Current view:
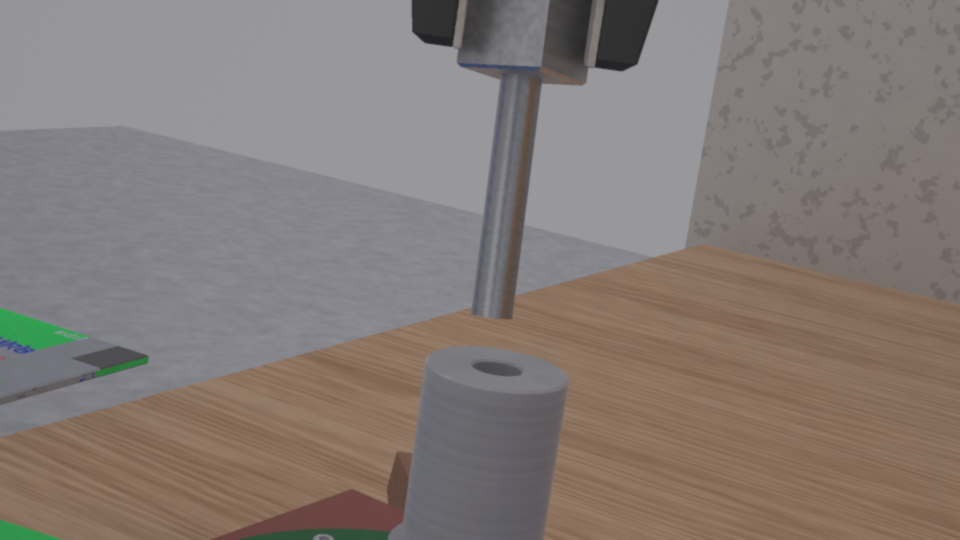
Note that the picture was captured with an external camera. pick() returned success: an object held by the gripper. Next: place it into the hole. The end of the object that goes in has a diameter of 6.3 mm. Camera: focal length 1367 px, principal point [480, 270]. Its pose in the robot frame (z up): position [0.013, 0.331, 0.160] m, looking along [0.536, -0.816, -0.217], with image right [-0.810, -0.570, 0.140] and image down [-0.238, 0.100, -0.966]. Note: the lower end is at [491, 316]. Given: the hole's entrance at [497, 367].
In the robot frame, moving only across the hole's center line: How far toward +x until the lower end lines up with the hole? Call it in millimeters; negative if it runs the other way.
-1
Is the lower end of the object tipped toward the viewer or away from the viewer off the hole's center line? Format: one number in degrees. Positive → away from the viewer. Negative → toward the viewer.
-11.3
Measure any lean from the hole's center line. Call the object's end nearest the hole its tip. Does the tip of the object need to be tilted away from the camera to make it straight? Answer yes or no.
yes
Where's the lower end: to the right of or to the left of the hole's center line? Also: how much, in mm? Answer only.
left, 2 mm
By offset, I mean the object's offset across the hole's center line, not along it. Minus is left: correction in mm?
2 mm
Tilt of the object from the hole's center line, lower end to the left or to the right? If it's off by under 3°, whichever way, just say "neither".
neither
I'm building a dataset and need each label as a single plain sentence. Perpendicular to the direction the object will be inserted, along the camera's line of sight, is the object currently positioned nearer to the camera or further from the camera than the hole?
It is positioned nearer to the camera.
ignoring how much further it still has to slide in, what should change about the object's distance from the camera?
make it farther
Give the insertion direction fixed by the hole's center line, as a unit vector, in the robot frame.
[0.00, 0.00, -1.00]
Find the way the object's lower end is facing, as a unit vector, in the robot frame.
[-0.12, 0.15, -0.98]
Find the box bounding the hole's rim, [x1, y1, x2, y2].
[472, 359, 522, 375]
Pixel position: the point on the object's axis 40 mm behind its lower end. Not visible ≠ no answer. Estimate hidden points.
[524, 53]
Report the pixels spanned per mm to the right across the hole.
6.5
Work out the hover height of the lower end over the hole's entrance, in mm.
8 mm
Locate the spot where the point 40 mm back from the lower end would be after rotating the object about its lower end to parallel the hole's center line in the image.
[530, 52]
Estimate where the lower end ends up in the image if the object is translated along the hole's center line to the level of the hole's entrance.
[483, 368]
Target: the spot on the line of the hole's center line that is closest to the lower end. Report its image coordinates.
[505, 315]
